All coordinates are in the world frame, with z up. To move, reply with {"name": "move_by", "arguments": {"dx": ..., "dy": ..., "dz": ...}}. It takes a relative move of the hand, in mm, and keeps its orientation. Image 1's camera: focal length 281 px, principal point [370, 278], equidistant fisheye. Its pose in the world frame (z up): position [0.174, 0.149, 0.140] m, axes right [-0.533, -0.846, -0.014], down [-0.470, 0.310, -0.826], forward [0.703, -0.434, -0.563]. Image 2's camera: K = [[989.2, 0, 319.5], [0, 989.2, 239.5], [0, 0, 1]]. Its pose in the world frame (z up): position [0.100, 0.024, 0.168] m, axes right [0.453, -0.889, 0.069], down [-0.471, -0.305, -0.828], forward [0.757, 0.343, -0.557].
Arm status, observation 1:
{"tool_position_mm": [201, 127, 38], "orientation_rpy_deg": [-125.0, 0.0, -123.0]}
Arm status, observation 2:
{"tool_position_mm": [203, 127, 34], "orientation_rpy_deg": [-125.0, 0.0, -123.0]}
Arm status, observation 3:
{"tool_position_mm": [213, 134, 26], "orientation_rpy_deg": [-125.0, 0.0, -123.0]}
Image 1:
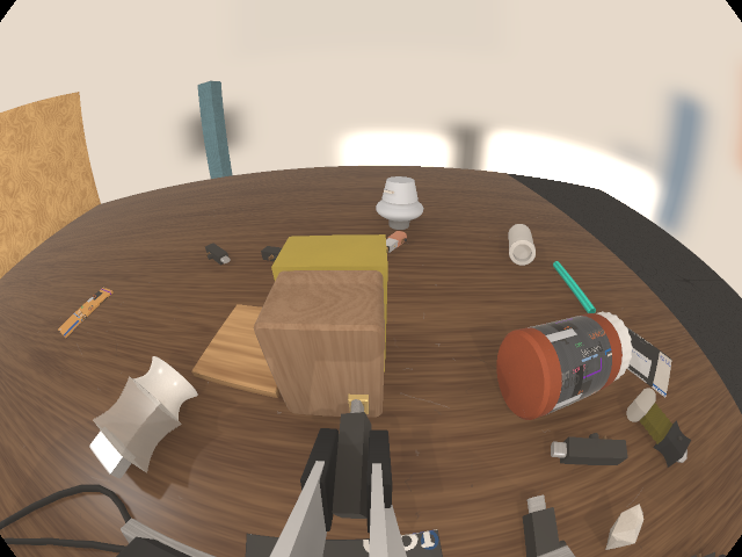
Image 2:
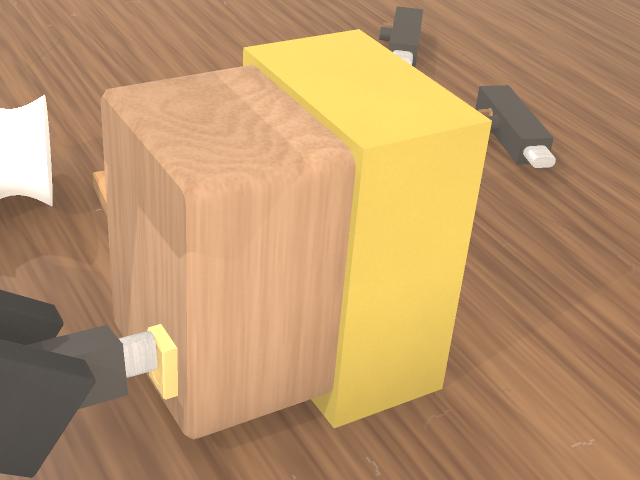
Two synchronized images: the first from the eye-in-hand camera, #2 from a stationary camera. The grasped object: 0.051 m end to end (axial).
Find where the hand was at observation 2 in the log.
[203, 127, 34]
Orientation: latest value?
[-125.0, 0.0, -123.0]
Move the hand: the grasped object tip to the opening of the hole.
{"name": "move_by", "arguments": {"dx": 0, "dy": 0, "dz": -4}}
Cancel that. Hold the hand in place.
{"name": "move_by", "arguments": {"dx": 0, "dy": 0, "dz": 0}}
